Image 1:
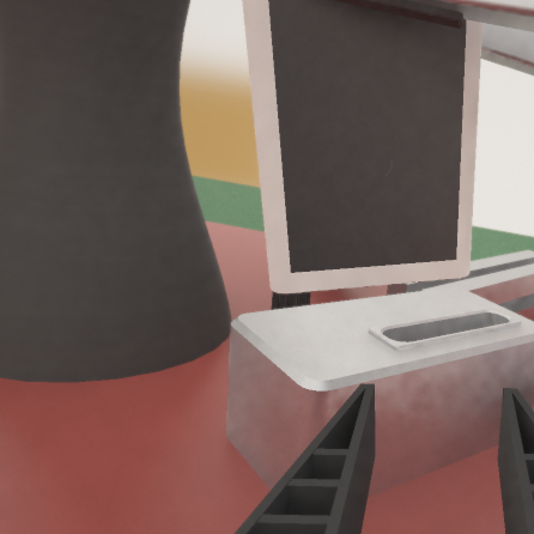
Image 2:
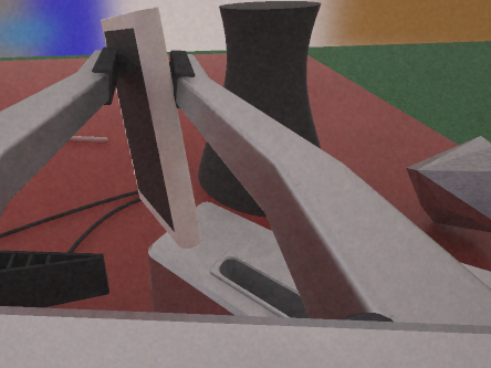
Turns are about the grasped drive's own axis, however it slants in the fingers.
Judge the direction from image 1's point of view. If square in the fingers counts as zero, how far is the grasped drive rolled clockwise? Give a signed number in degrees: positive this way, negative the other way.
-22
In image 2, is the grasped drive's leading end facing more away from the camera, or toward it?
Away
